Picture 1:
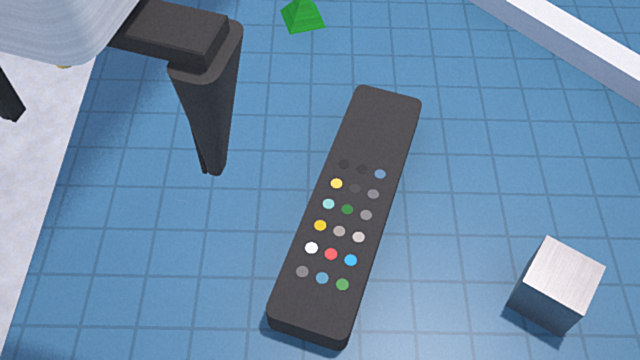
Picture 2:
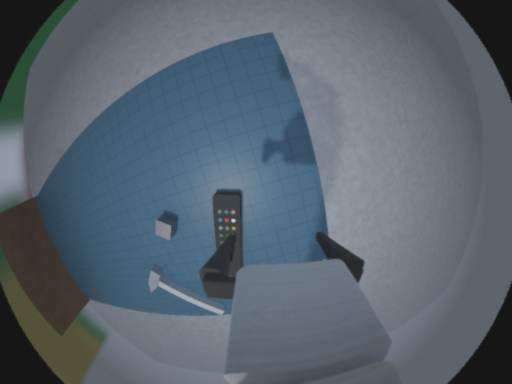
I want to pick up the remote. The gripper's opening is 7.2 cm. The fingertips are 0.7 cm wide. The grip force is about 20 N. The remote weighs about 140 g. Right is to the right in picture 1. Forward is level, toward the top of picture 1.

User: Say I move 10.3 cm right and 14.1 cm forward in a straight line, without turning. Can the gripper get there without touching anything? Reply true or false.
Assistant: true
